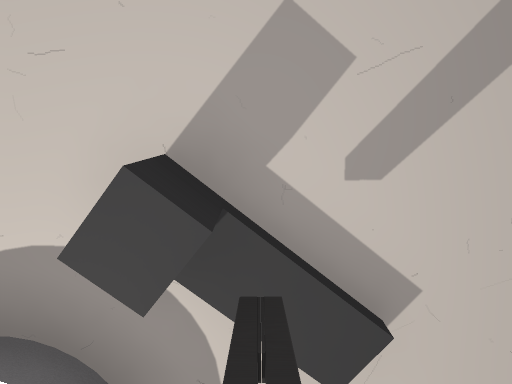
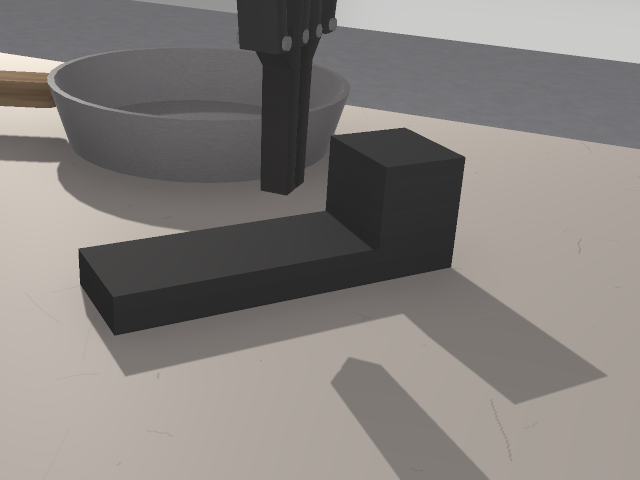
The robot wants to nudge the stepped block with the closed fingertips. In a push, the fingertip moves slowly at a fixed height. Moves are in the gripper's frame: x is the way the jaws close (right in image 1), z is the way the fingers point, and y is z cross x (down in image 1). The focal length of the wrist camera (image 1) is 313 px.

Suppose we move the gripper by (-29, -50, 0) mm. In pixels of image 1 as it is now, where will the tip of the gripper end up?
(178, 184)

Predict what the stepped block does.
It slides, and turns counterclockwise by about 5° (seen from above).

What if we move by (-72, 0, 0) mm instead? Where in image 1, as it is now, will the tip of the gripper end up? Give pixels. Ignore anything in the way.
(77, 310)
